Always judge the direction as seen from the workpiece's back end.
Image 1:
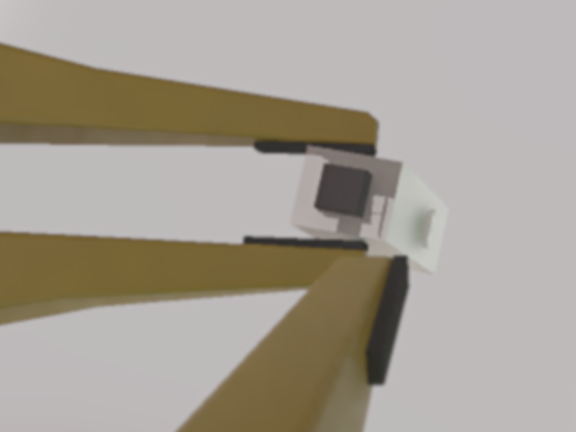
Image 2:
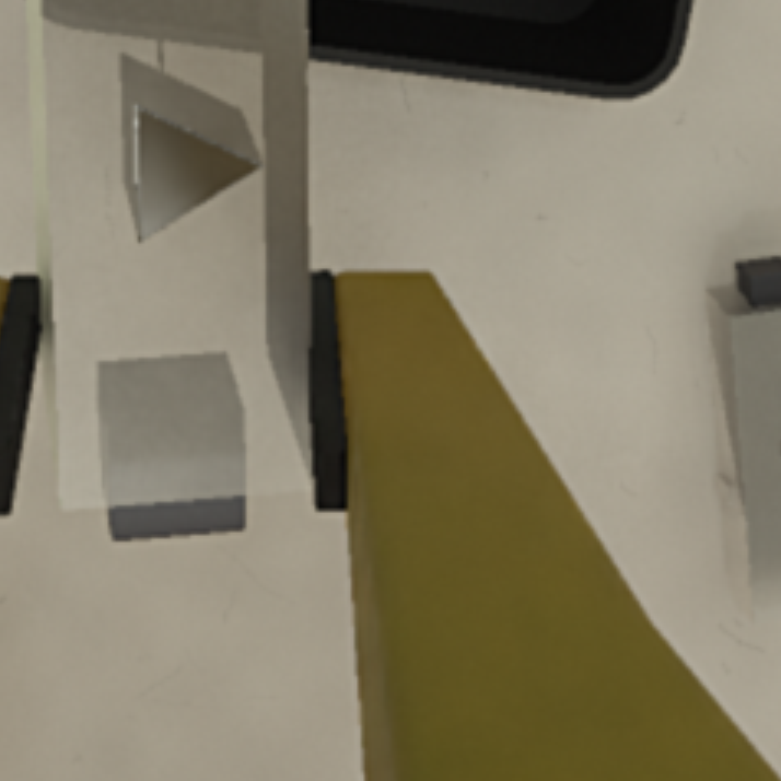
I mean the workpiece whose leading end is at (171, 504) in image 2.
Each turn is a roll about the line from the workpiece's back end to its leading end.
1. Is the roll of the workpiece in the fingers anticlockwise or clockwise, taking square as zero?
anticlockwise
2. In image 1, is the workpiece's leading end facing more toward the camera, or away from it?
toward
